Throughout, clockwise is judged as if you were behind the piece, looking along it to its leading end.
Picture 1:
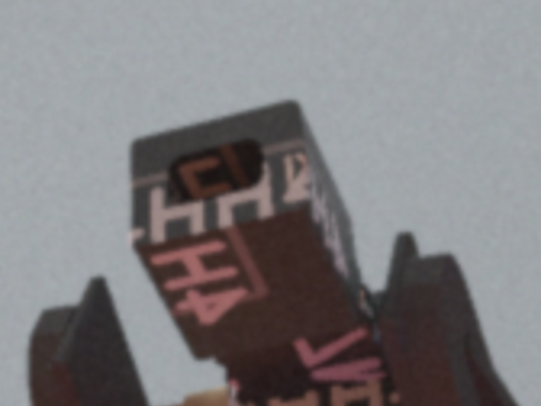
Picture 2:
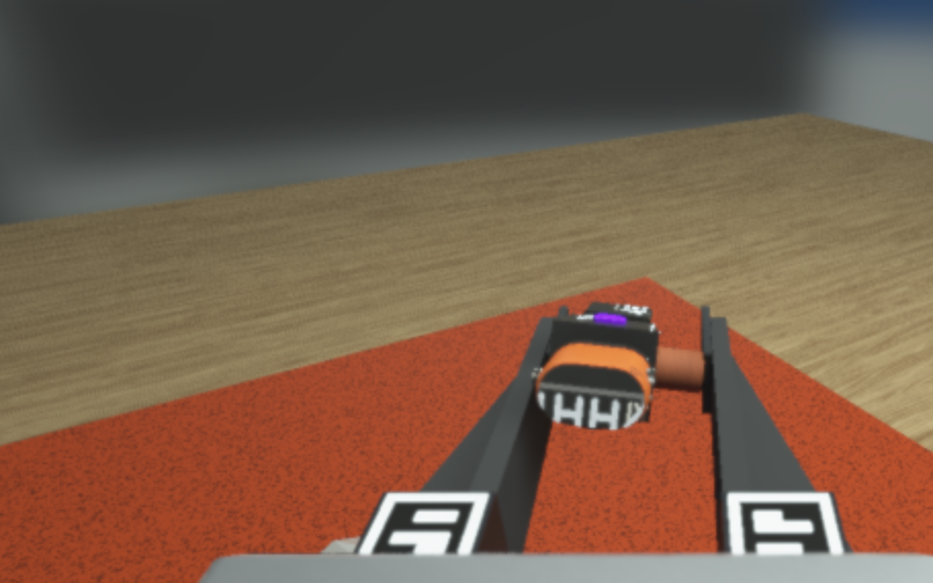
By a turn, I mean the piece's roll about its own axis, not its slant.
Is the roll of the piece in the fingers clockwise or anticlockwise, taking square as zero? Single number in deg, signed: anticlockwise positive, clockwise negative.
-6.9
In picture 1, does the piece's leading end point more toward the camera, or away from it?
toward
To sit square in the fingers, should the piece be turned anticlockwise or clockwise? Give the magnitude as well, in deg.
6.9° anticlockwise
